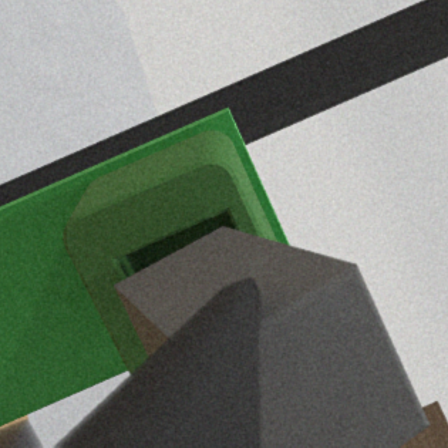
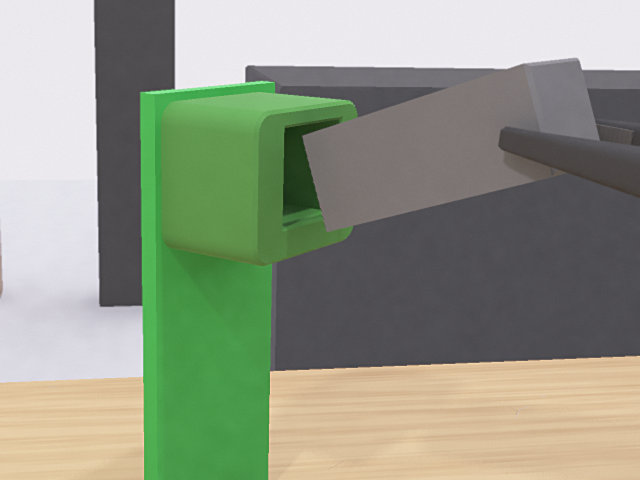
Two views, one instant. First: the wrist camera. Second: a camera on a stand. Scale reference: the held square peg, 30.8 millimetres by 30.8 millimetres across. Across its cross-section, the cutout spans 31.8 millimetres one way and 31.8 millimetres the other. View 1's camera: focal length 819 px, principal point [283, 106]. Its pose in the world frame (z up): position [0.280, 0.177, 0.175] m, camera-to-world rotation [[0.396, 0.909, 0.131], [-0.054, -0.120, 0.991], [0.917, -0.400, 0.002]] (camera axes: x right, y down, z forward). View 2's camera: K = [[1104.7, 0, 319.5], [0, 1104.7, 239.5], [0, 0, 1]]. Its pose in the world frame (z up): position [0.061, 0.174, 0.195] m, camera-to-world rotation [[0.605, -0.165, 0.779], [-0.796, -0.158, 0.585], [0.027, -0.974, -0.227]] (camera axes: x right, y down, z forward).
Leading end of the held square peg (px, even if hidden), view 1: [194, 308]
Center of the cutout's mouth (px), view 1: [196, 287]
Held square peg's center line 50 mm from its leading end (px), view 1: [256, 351]
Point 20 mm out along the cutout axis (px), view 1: [194, 320]
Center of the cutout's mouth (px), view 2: [313, 172]
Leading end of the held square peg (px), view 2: [342, 178]
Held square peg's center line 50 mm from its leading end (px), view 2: [470, 141]
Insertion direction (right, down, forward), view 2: [-0.83, -0.15, 0.54]
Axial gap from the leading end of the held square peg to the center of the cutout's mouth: 10.6 mm
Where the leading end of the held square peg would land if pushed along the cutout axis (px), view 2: [315, 174]
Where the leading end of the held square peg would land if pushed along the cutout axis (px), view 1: [195, 291]
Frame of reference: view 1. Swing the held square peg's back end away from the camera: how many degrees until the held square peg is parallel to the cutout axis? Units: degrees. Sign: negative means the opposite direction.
15
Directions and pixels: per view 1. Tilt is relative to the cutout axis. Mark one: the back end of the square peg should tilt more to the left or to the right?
left
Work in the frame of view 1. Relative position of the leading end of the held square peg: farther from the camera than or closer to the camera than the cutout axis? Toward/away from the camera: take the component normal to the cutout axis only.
Farther
